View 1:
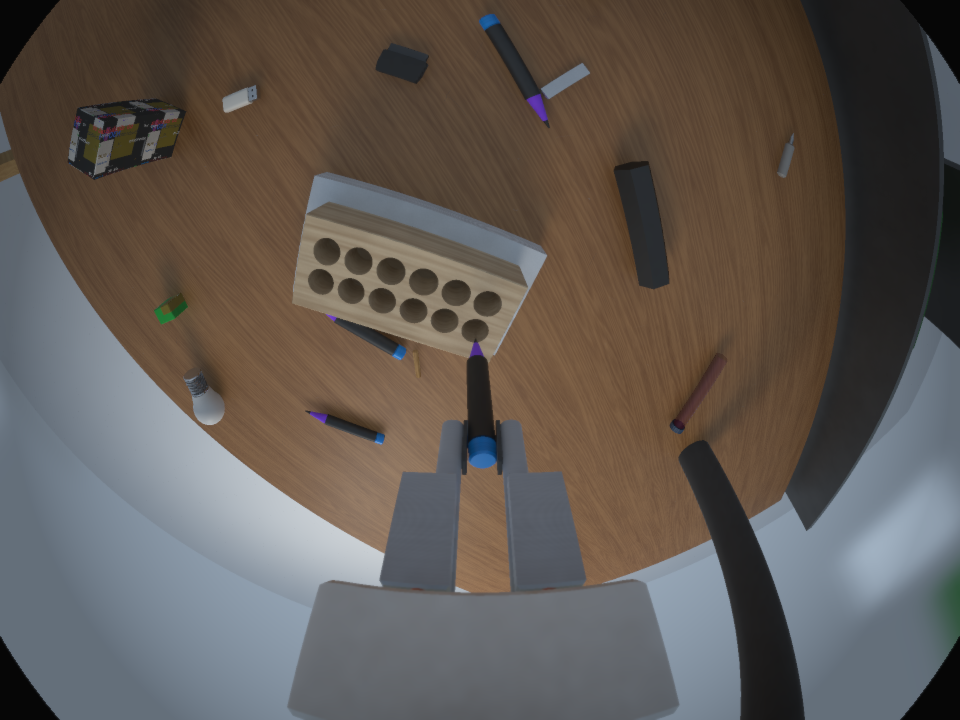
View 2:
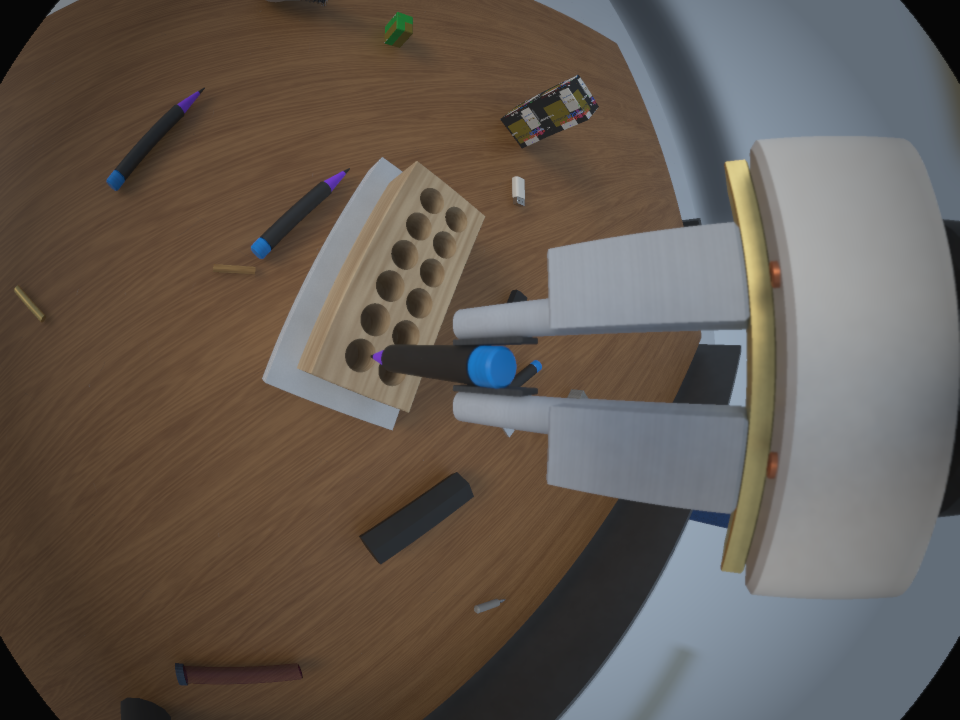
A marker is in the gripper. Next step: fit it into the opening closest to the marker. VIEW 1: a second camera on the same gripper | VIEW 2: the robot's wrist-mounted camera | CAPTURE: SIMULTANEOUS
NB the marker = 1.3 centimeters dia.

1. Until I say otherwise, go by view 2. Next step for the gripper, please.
It's lined up and straight, so push it straight in.
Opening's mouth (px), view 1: (475, 330)
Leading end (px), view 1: (475, 339)
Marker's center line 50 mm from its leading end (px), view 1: (478, 388)
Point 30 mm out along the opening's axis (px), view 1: (476, 355)
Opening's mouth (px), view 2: (360, 355)
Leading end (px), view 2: (371, 356)
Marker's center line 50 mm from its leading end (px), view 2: (418, 360)
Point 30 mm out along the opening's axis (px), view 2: (382, 357)
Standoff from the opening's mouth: 13 mm
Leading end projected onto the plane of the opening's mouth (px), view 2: (362, 355)
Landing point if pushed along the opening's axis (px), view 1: (475, 329)
